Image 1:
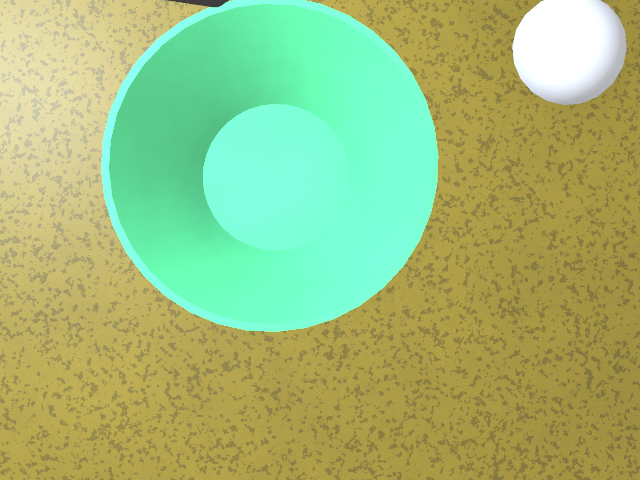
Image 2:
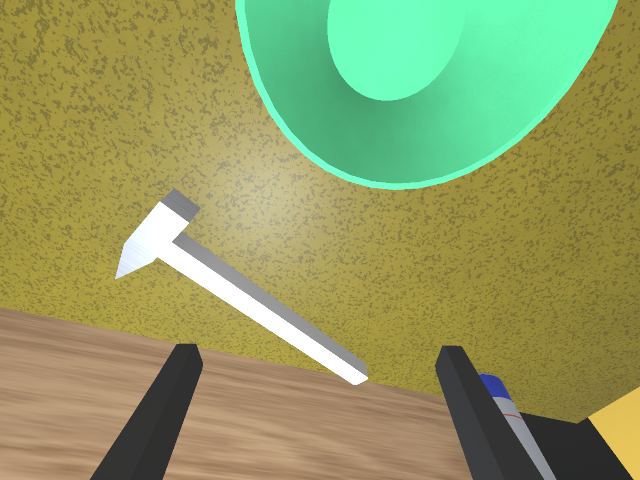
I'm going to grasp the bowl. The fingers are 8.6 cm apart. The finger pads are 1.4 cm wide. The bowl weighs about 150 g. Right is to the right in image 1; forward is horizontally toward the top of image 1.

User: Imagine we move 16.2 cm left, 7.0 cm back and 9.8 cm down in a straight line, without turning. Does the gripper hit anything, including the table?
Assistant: No
